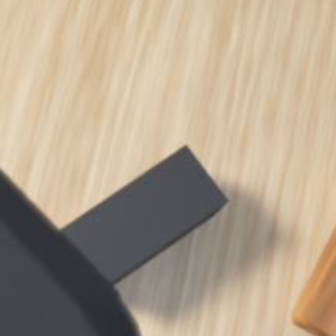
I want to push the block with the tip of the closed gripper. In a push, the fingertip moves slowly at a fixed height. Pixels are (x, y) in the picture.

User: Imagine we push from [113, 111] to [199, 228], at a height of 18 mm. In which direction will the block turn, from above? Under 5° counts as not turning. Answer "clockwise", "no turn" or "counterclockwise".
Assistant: clockwise
